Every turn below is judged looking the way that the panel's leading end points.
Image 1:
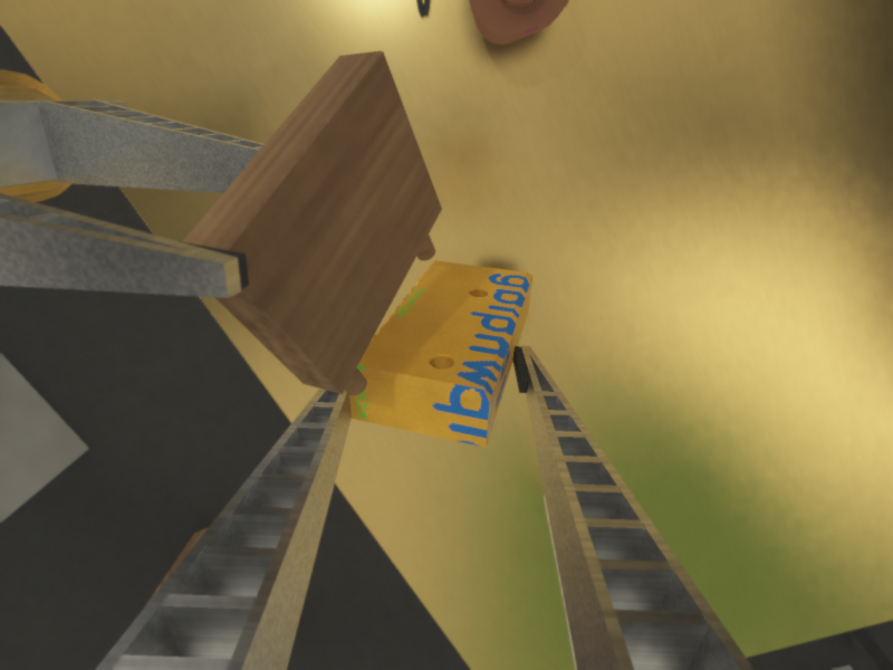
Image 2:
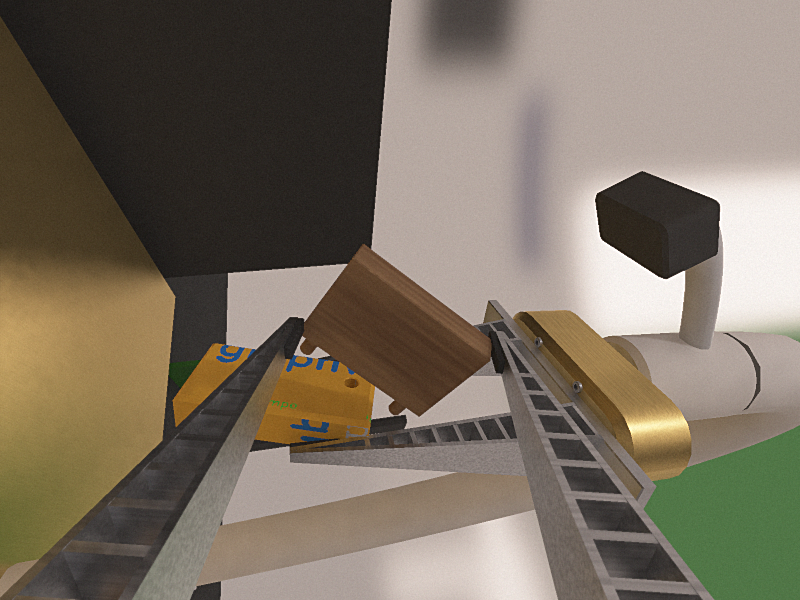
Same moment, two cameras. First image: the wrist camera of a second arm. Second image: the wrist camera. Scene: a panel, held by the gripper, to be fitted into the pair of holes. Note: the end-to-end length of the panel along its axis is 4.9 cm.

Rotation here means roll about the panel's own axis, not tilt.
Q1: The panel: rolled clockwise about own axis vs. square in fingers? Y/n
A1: yes

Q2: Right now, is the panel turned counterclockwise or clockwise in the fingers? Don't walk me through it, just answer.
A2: clockwise
